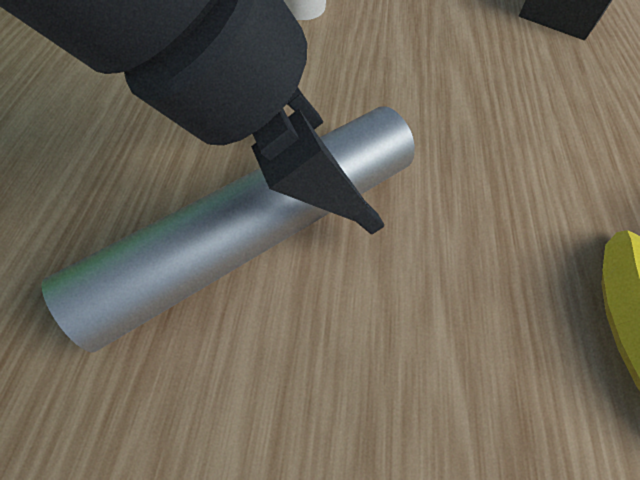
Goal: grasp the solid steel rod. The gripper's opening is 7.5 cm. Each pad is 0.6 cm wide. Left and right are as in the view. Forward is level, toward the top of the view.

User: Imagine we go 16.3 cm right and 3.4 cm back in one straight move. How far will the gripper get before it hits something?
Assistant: About 1.9 cm
